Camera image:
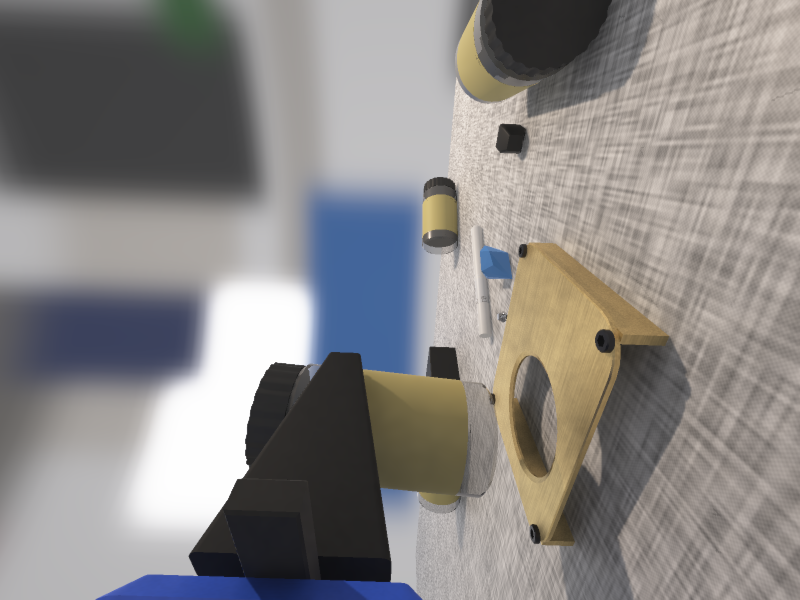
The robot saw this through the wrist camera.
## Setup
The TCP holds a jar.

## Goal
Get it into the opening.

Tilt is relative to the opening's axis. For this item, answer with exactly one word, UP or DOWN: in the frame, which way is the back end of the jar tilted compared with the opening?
UP
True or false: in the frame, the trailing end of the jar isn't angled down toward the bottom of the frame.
True
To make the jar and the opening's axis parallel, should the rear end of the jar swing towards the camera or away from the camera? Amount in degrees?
away, 3°
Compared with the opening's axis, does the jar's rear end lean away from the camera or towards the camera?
towards
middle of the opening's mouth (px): (528, 413)
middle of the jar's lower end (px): (482, 437)
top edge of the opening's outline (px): (524, 356)
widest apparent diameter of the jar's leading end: 104 px
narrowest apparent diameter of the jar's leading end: 28 px
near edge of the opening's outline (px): (553, 411)
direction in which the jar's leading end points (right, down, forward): [0.99, 0.12, 0.03]
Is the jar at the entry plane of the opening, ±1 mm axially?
no
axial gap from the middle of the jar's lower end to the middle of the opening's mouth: 20.2 mm
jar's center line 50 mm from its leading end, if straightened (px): (358, 433)
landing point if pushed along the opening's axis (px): (531, 439)
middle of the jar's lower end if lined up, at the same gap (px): (480, 411)
